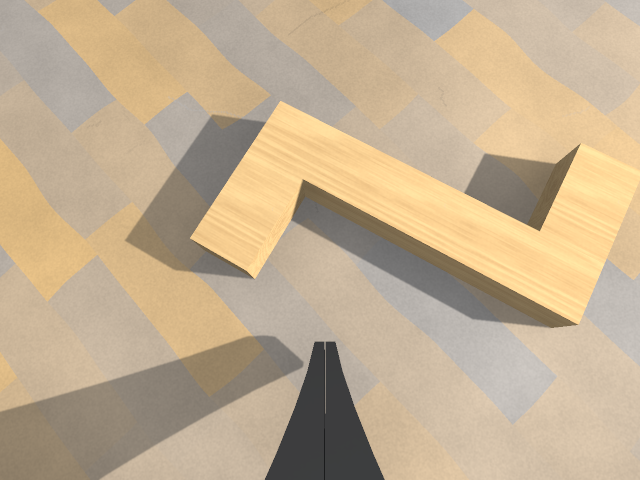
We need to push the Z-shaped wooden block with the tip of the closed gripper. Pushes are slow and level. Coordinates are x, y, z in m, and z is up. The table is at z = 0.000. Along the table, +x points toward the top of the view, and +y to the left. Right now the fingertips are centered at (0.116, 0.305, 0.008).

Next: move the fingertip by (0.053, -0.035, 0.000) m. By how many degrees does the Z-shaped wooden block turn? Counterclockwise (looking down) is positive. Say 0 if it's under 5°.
0
